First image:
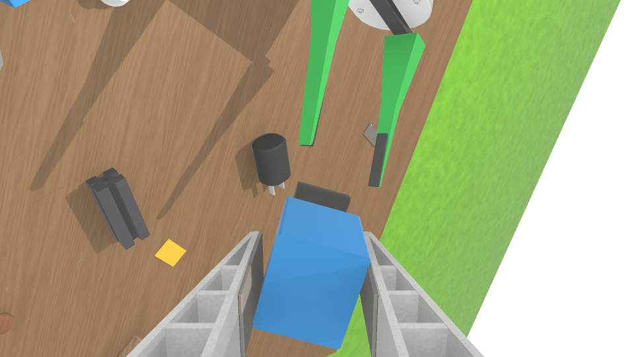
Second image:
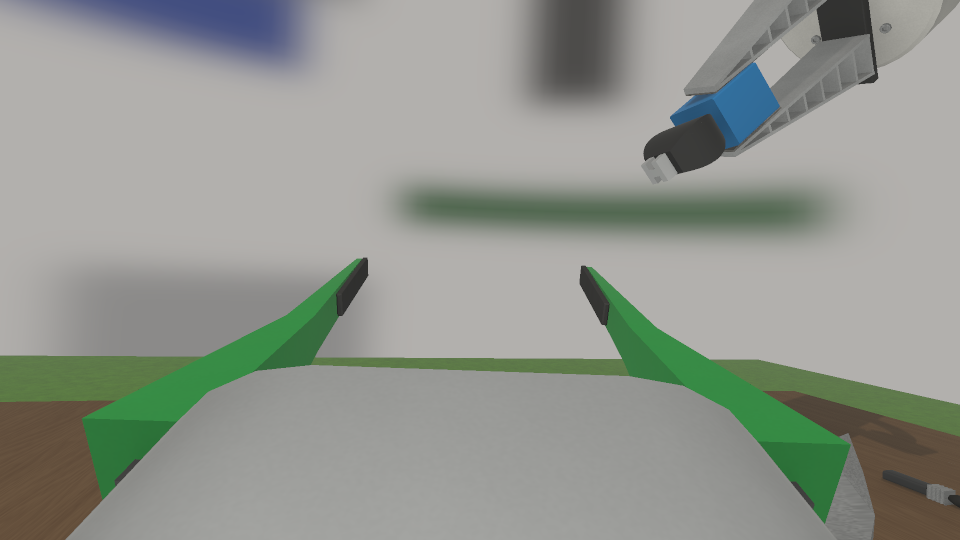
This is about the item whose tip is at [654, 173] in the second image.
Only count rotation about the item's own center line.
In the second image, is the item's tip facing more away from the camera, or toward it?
toward
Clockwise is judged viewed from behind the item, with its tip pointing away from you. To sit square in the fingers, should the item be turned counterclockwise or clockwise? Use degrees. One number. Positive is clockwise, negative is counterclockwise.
-16
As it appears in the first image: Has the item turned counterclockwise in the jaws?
no
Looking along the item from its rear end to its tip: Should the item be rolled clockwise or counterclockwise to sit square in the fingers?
counterclockwise
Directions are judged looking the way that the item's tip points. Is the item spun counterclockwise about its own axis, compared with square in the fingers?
no
